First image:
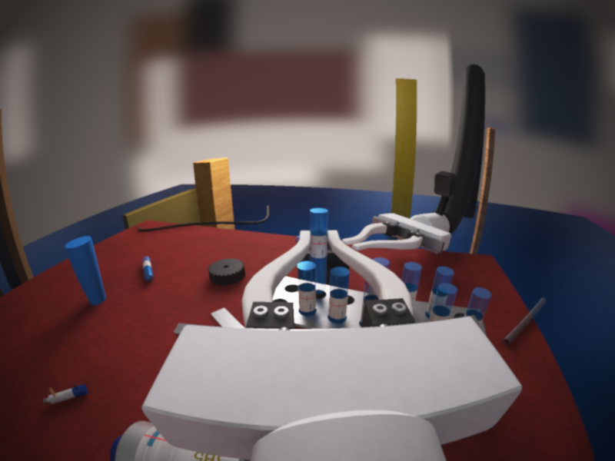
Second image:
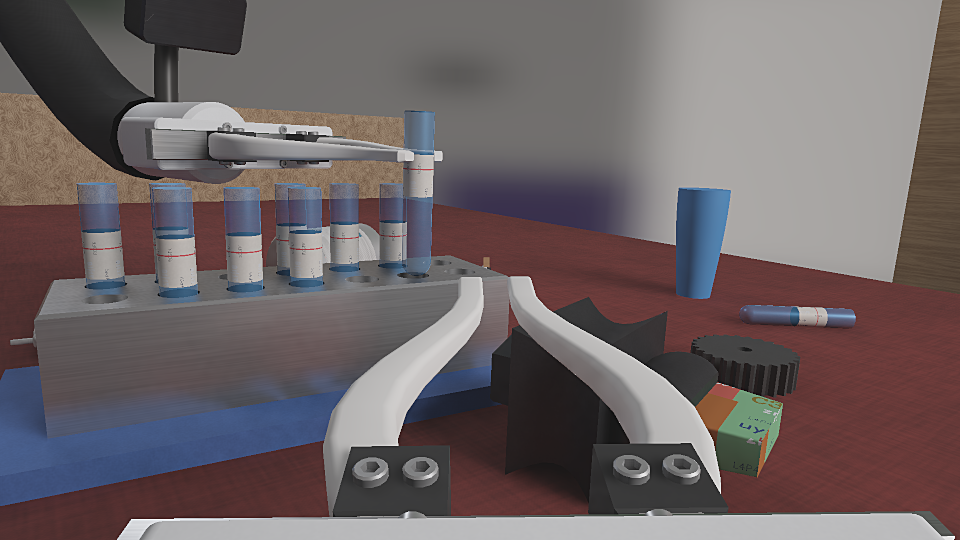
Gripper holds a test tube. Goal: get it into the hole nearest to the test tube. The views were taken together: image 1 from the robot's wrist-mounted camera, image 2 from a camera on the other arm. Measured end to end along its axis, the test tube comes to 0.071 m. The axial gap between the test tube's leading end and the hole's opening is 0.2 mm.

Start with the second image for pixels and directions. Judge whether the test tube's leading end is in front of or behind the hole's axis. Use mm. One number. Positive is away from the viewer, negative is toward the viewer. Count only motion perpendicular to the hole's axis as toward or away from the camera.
-1.2
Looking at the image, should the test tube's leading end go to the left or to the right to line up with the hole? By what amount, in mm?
1.3 mm left
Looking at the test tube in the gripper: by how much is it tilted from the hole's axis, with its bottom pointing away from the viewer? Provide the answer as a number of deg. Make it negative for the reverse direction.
+1
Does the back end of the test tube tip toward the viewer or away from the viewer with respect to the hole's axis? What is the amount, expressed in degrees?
1 degree toward
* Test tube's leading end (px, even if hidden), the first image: [318, 292]
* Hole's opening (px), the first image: [318, 294]
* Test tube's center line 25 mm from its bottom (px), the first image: [318, 266]
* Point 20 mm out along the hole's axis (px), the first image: [318, 273]
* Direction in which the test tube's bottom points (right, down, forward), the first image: [0.01, 0.94, 0.34]
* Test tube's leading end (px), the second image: [416, 275]
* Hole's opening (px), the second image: [413, 275]
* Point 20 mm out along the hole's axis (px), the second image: [413, 230]
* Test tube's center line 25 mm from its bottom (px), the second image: [417, 219]
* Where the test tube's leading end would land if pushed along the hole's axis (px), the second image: [416, 275]
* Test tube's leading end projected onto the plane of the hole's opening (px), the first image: [318, 292]
